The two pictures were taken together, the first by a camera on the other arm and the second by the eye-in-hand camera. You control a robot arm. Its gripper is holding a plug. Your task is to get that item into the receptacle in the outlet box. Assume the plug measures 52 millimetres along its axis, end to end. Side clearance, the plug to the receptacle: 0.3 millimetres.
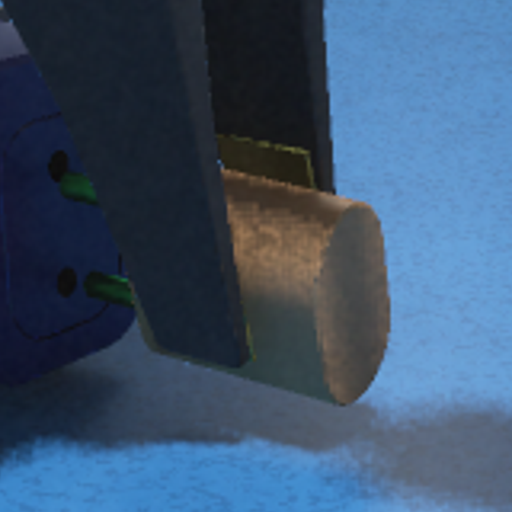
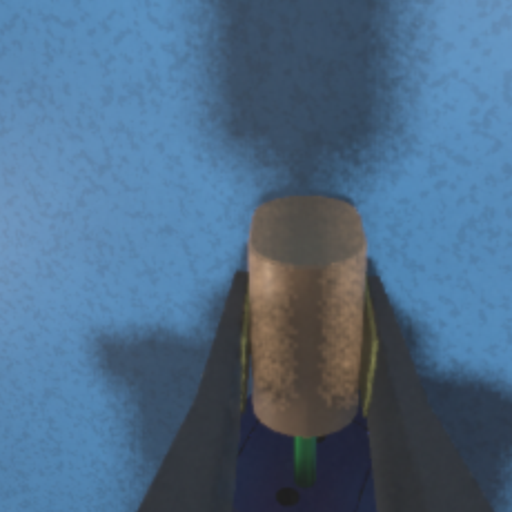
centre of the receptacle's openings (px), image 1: (63, 225)
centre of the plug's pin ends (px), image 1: (77, 234)
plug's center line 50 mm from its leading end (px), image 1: (342, 304)
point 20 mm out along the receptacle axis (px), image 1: (159, 245)
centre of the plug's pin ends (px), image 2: (304, 450)
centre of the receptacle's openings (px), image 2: (302, 464)
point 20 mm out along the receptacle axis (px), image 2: (306, 394)
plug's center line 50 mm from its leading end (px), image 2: (306, 237)
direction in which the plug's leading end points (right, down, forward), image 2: [0.00, 0.88, 0.47]
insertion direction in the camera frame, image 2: [-0.03, 0.84, 0.54]
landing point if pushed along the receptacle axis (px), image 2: (303, 460)
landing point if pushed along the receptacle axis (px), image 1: (63, 231)

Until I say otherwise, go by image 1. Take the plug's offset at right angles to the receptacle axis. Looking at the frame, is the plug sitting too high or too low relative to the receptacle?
Too low

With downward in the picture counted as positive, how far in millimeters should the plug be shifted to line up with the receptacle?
-1.0 mm

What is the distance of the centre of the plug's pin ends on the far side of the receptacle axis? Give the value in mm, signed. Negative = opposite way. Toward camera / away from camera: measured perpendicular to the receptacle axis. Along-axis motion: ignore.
+0.4

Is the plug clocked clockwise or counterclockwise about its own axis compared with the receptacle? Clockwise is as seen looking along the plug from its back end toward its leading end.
counterclockwise

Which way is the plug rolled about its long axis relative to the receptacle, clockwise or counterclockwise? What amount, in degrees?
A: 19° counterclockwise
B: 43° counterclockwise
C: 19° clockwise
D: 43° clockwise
A

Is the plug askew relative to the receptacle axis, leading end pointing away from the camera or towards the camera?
towards

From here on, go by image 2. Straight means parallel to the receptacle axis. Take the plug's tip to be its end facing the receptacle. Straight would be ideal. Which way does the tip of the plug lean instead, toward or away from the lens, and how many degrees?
Toward the lens, 5°

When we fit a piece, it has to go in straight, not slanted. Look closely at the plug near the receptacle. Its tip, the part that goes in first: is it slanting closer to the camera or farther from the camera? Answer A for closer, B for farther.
A
